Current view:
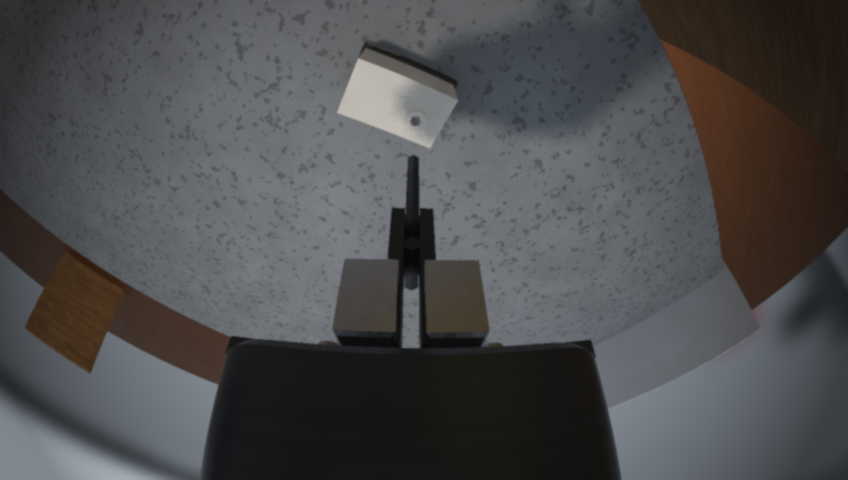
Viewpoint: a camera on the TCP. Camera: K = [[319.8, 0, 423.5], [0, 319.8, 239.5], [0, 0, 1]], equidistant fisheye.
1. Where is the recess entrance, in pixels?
(415, 121)
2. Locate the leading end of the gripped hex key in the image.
(413, 159)
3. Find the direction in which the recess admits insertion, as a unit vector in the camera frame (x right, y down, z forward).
[-0.02, -0.72, 0.69]
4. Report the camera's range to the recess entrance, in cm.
18.2 cm
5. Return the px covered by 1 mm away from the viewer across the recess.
1.6
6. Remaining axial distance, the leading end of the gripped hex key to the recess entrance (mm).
42.0 mm
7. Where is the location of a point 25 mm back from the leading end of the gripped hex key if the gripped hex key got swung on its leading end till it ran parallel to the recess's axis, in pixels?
(412, 193)
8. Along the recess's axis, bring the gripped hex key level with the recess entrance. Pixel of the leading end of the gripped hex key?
(414, 120)
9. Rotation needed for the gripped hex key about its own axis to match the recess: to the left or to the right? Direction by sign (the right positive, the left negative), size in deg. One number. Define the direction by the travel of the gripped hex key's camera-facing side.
+24
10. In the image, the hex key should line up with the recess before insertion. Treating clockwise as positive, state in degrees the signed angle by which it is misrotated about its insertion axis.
-24°
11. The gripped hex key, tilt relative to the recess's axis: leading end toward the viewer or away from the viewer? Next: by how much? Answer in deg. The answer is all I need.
0 degrees
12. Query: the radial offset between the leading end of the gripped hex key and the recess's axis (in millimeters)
0.9 mm
